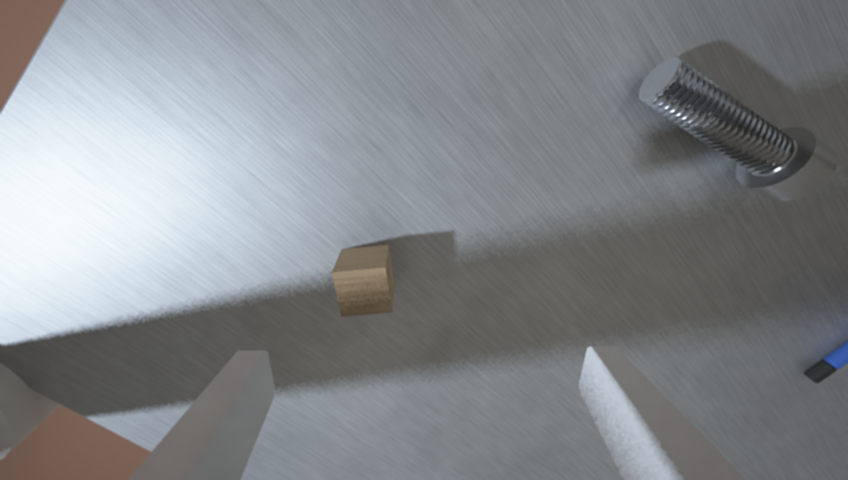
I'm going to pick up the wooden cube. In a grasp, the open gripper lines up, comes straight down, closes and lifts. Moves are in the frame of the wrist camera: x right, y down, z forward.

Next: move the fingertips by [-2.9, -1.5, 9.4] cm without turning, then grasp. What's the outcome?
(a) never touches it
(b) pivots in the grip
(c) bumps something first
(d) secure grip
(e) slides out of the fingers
d

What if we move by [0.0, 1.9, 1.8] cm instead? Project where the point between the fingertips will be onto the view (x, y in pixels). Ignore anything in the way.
[428, 408]

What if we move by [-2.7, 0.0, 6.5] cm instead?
[366, 317]

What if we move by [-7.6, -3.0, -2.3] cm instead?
[66, 262]

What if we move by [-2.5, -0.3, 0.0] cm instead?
[338, 357]

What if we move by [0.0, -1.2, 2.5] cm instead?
[428, 306]

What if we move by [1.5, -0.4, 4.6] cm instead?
[465, 317]
